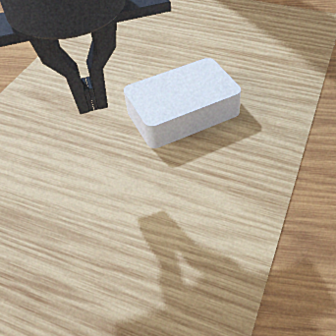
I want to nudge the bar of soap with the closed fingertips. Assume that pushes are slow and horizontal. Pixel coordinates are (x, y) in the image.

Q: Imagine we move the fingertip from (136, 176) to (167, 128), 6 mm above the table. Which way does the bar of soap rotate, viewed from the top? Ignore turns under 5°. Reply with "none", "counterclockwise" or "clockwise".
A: clockwise
